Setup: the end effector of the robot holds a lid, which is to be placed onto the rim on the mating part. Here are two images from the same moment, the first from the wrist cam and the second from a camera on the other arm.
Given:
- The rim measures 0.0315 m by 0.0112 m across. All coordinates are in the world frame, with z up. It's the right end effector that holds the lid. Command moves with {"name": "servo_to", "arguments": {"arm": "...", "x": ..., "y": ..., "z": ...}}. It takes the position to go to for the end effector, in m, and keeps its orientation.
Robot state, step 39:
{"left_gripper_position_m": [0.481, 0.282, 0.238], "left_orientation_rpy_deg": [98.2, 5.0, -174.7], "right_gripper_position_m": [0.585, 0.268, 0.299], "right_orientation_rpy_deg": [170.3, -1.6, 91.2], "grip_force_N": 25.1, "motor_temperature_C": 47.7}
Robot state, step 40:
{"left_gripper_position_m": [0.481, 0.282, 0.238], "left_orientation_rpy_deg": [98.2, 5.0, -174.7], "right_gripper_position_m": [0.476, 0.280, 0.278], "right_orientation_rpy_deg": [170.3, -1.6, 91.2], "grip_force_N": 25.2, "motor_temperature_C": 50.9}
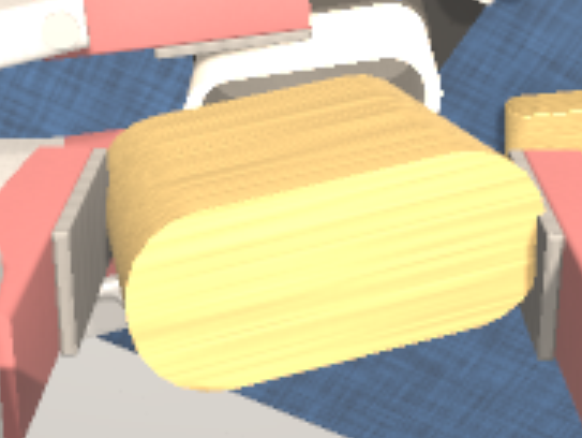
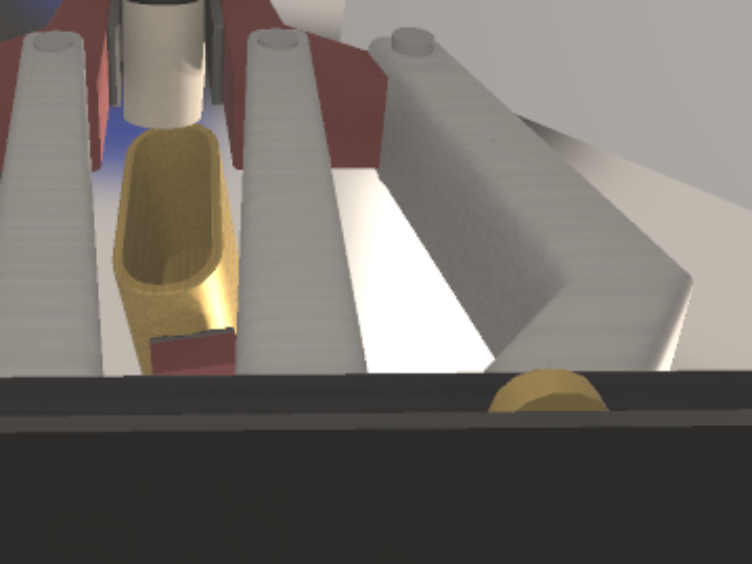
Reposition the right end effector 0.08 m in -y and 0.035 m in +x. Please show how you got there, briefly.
Now at [0.476, 0.280, 0.278]
Move by [0.035, -0.080, 0.000]
x: 0.476 + 0.035 = 0.511
y: 0.280 - 0.080 = 0.200
z: 0.278 + 0.000 = 0.278
Final answer: {"name": "servo_to", "arguments": {"arm": "right", "x": 0.511, "y": 0.200, "z": 0.278}}
